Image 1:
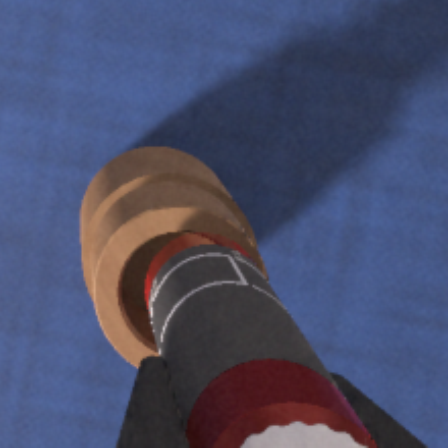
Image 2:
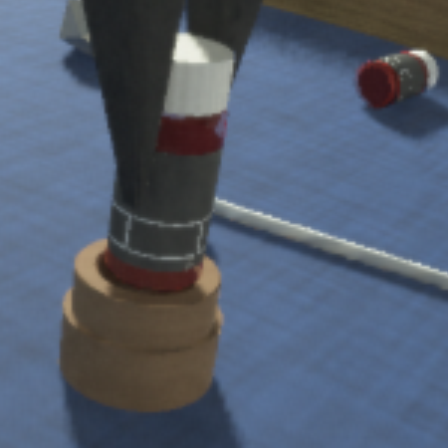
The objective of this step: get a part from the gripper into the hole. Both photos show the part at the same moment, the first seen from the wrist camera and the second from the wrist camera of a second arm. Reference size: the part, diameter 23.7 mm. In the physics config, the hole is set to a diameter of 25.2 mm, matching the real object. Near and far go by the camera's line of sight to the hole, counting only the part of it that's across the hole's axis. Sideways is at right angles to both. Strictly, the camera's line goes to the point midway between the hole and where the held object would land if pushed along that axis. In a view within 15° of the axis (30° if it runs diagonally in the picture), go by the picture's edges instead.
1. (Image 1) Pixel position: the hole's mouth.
[181, 294]

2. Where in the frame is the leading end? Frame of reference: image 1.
[201, 285]

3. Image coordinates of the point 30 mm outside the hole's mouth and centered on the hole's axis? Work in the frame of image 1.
[227, 424]

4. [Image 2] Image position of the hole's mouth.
[148, 268]

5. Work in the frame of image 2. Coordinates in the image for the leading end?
[152, 271]

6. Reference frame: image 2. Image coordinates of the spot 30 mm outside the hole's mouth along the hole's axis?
[161, 156]

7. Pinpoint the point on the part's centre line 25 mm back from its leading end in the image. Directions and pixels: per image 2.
[166, 178]

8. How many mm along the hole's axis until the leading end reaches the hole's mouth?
2 mm

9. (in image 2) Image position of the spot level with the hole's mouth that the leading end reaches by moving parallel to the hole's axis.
[151, 277]

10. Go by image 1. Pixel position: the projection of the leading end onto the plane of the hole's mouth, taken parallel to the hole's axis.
[199, 281]

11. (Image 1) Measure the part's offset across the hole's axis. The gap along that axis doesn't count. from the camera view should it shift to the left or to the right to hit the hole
to the left

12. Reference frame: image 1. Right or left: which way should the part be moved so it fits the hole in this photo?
left

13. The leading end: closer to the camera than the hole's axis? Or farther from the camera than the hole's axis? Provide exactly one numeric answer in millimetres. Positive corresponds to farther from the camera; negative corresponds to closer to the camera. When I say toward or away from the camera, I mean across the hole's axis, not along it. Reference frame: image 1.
-1

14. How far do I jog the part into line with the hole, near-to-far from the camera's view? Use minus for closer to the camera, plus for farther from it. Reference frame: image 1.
+1 mm

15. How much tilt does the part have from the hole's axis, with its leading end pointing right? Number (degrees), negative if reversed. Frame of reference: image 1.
-0.5
